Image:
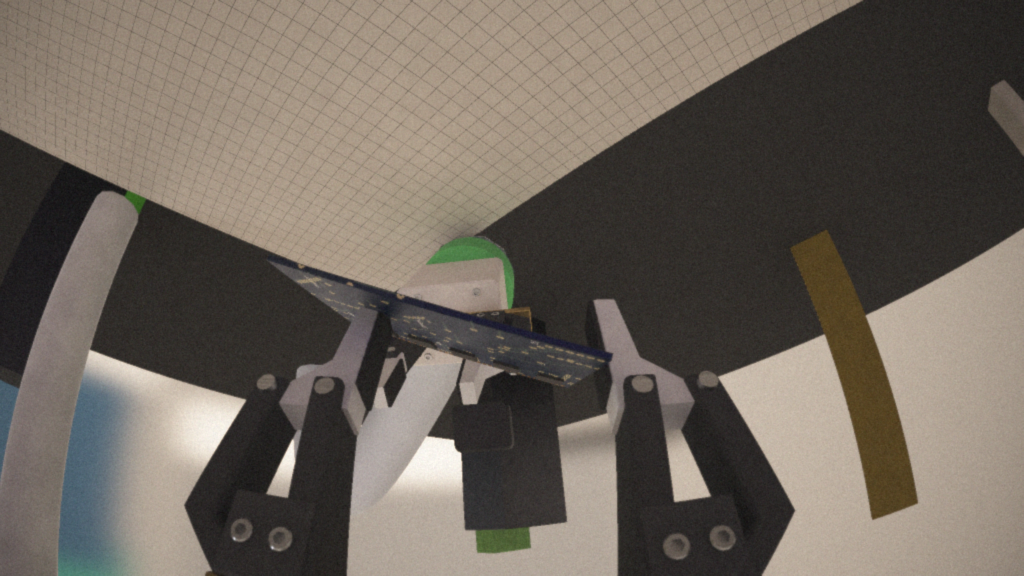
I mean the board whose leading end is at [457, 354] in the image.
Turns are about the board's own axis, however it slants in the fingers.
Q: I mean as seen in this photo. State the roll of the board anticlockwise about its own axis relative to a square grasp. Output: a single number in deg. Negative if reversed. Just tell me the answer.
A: -17
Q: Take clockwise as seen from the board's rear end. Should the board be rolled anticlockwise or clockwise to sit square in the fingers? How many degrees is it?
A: Anticlockwise, 17°
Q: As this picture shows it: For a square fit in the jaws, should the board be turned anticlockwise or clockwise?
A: Anticlockwise
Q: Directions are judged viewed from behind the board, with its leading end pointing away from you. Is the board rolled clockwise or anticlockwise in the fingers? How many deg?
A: Clockwise, 17°
